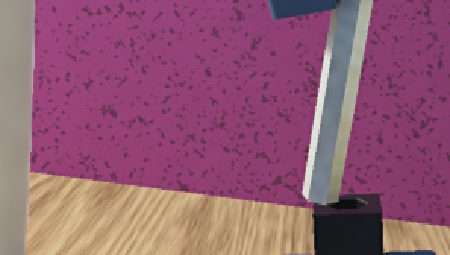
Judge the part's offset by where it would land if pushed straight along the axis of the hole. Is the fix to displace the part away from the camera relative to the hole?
Yes

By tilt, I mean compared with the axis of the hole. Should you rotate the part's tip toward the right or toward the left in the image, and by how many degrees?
Toward the right, 11.6°

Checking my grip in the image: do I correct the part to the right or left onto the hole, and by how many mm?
Right, 3.7 mm

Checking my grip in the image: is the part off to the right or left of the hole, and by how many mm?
Left, 3.7 mm

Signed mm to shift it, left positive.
-3.7 mm
